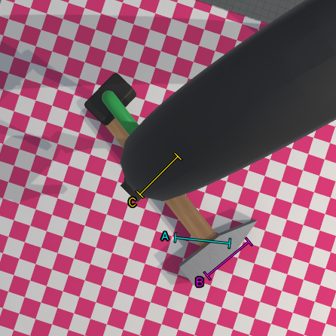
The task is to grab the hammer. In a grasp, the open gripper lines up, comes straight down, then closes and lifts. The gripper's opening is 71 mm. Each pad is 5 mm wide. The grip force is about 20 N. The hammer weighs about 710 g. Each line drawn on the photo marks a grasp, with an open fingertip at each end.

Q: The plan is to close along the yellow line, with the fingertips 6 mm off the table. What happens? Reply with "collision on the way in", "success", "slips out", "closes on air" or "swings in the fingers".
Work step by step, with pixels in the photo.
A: Open fingertips: (139, 194) and (177, 156)
Way in: clear.
The fingers overlap it by 16 mm from their tips.
Width at the pads: 27 mm
Once gripped, the pads press on it about 5° from head-on.
Weight: about 710 g
Center of mass: (207, 243), 109 mm horizontally from the middle of where it's gripped
That's more twist than the pads can resist.
Answer: swings in the fingers
